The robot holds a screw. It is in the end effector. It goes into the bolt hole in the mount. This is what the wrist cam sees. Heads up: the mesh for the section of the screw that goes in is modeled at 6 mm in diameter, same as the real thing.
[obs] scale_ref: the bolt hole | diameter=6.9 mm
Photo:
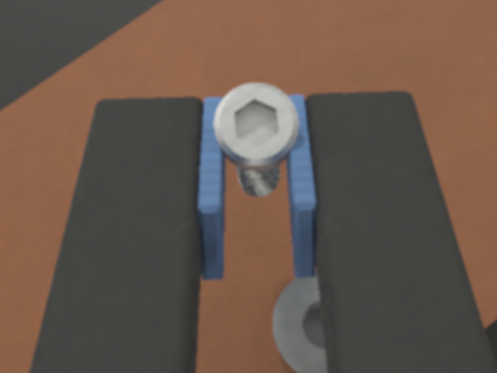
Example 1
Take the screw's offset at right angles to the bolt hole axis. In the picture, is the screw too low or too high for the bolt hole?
It's too high in the picture.

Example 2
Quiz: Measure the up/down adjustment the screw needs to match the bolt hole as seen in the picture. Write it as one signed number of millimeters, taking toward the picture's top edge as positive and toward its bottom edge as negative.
-19.7 mm

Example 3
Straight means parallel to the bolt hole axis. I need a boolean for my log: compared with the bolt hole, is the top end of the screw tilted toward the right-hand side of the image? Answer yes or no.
yes

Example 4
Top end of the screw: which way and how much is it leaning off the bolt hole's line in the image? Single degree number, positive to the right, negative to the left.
2°

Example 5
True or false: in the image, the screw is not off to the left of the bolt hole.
False
